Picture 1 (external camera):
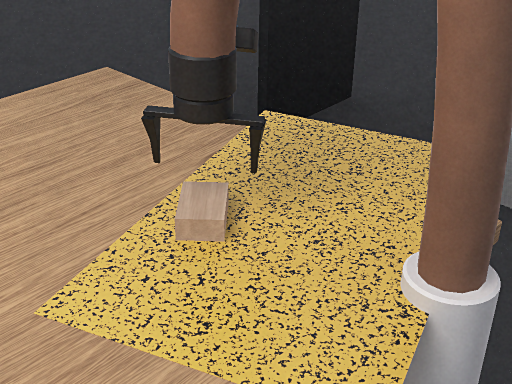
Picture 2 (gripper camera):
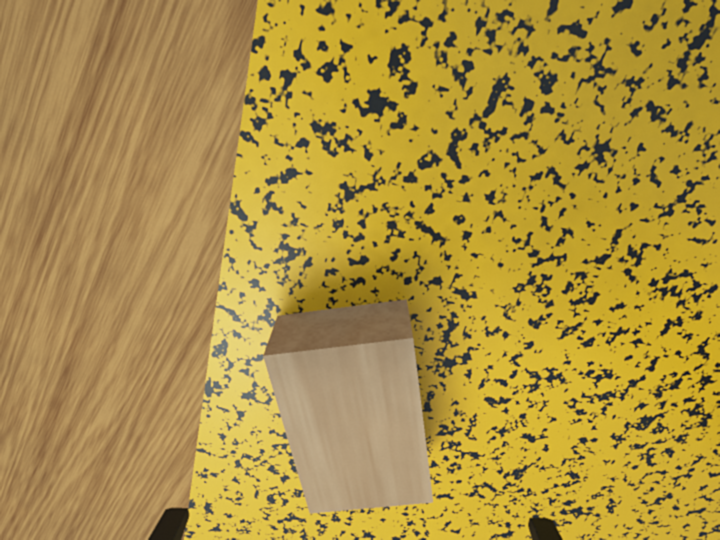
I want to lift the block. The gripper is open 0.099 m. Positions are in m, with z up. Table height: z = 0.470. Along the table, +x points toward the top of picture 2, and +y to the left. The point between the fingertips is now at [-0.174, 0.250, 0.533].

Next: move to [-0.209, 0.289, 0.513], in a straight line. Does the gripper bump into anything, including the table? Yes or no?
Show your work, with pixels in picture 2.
Path of the gripper's tip: [358, 516] to [255, 528]
Height above the table: 0.063 m to 0.043 m
Nothing is in the way.
Answer: No

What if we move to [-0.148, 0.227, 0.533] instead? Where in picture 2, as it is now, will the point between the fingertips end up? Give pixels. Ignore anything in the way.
[446, 450]

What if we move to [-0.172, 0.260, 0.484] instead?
[335, 397]

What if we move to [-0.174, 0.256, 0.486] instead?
[346, 404]

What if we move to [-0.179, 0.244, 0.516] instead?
[380, 478]
